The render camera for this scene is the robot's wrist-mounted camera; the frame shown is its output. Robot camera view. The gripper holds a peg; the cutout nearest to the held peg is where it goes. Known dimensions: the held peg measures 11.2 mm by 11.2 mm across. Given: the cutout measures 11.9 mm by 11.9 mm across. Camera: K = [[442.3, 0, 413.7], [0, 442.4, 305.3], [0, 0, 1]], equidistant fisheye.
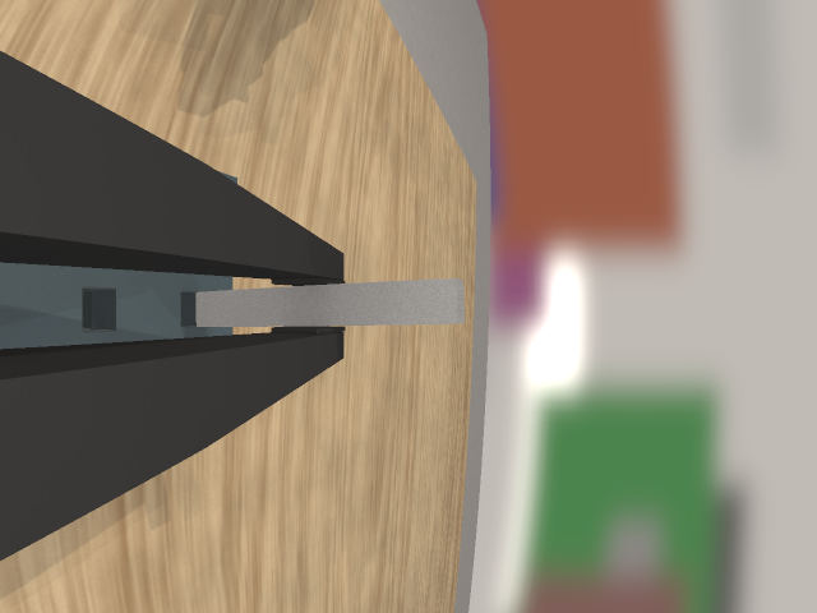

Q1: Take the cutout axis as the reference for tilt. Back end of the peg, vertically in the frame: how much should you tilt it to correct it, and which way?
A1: 2°, down
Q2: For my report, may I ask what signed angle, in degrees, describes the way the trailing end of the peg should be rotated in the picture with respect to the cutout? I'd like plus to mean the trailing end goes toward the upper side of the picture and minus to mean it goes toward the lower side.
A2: -2°
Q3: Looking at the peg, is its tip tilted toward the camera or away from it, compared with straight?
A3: toward
